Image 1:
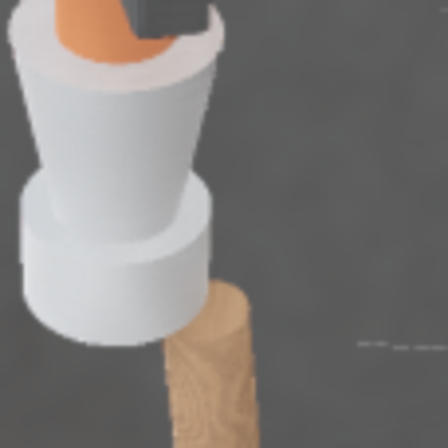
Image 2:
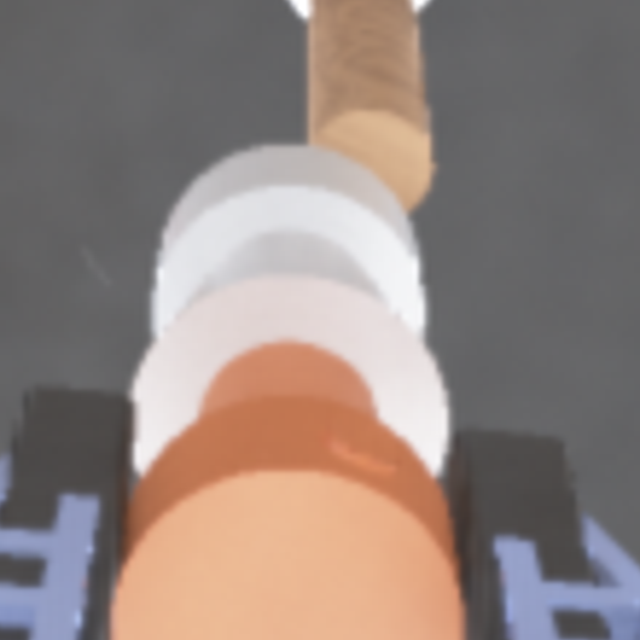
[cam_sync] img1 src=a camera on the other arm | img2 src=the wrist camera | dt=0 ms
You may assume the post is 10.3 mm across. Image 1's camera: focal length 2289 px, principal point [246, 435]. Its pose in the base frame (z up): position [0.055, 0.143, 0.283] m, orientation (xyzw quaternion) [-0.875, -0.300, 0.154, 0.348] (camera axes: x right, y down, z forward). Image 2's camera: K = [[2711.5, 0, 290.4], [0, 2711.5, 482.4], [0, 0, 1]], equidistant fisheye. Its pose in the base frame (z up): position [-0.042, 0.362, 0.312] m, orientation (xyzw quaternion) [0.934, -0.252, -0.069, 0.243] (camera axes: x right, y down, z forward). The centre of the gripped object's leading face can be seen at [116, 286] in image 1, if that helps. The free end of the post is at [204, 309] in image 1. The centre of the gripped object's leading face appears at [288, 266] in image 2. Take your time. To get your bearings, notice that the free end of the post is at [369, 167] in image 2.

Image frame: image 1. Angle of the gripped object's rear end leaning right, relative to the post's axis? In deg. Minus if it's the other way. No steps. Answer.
6
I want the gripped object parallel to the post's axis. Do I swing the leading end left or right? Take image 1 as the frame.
Right
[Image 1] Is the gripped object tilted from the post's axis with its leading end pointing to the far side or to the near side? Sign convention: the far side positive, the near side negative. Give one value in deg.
-1
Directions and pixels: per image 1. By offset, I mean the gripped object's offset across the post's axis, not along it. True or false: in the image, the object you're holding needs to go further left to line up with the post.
False
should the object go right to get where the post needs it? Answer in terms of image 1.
yes
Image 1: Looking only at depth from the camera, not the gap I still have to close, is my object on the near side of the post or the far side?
It's on the far side.
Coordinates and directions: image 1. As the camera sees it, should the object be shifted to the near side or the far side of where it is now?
the near side
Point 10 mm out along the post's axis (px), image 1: [197, 243]
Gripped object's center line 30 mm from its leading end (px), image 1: [116, 71]
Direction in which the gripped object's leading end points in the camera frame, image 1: [-0.04, 0.72, 0.69]
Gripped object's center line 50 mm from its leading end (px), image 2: [288, 509]
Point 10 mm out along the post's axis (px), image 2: [372, 216]
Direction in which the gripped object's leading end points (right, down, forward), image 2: [0.00, -0.40, 0.92]
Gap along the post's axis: 1.2 mm
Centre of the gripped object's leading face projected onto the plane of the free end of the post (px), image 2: [288, 260]
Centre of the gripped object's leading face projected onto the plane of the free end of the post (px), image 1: [117, 294]
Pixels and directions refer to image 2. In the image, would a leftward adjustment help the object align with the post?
No
